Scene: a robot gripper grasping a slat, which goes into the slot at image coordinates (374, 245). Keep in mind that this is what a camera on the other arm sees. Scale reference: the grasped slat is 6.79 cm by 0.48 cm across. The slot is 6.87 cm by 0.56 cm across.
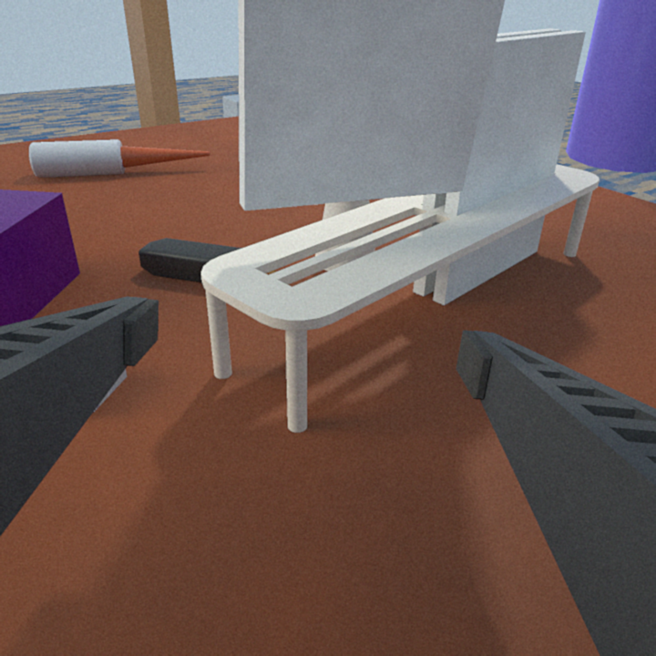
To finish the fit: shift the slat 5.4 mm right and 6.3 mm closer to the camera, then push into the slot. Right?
No. Swing the slat's tail end 3.9° left and 3.2° farther from the camera, pivoting on its leading end. Twist it 22.8° counterclockwise, as seen from its tail end. Then make that move, and guide it straight in.
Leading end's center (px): (357, 197)
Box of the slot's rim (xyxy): [276, 214, 451, 287]
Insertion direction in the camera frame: [-0.02, 0.85, 0.52]
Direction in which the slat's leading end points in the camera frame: [-0.08, 0.82, 0.57]
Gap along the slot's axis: 11.9 mm
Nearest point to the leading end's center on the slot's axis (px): (376, 205)
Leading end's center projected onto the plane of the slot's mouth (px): (356, 236)
